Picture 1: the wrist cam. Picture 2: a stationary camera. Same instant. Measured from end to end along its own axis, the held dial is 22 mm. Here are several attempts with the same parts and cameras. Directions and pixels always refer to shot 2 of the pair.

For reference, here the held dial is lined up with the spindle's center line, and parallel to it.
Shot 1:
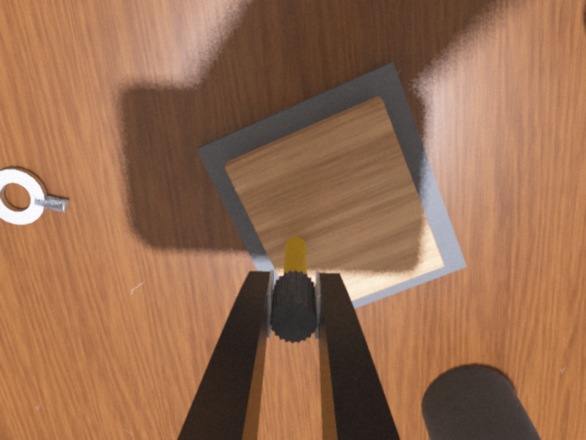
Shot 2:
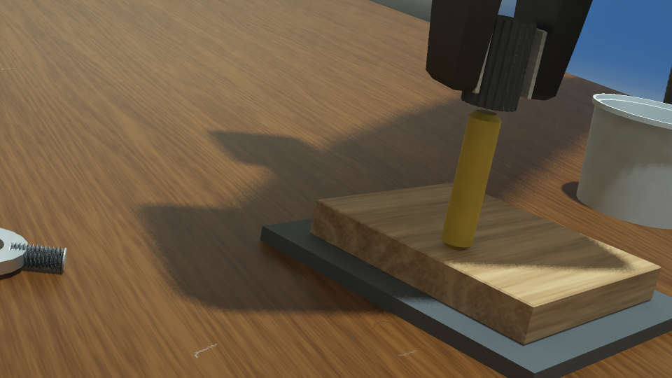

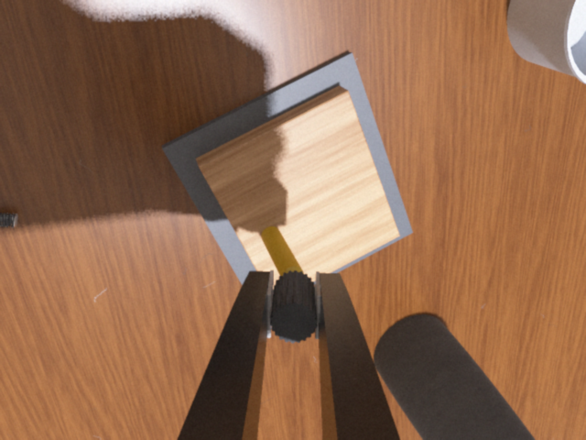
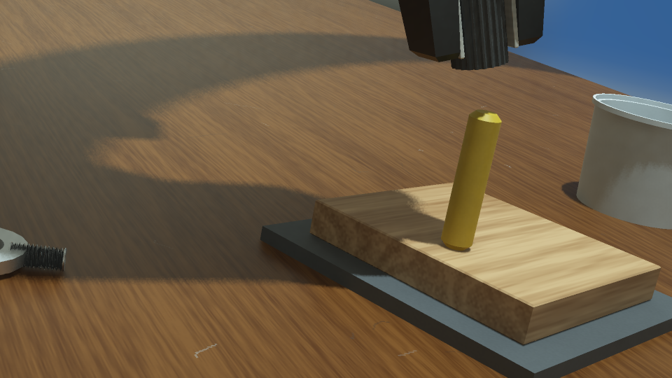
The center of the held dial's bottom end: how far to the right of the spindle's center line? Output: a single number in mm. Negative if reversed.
-4.4
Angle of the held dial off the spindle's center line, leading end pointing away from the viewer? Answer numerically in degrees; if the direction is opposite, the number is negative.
4
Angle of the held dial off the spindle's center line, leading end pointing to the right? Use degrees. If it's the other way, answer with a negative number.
17
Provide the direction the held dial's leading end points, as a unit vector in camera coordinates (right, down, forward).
[0.13, 0.95, 0.30]

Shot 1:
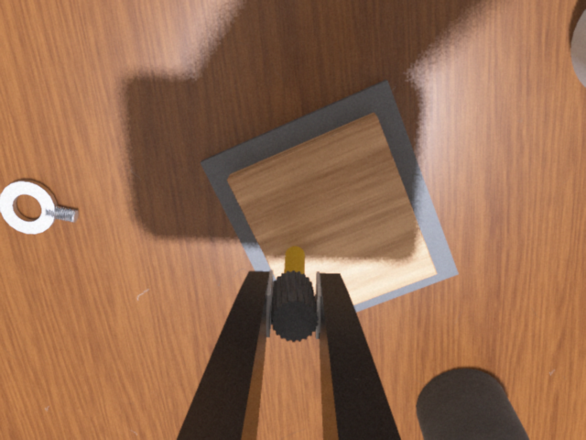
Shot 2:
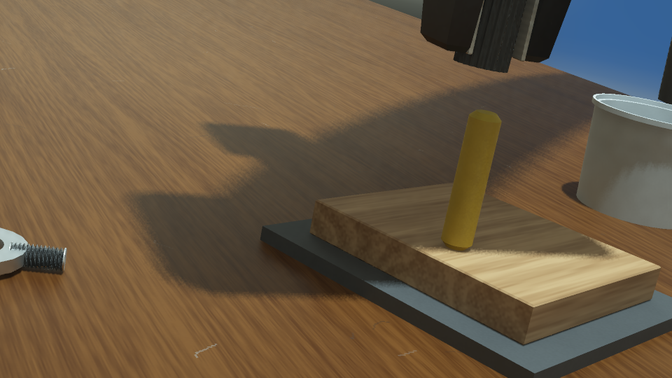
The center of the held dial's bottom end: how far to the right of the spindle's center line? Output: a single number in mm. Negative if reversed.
-4.3
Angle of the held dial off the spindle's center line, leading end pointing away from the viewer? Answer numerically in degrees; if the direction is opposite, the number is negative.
-3
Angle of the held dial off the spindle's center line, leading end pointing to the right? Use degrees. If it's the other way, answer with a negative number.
-1
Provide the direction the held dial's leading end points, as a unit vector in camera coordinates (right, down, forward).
[-0.21, 0.95, 0.24]
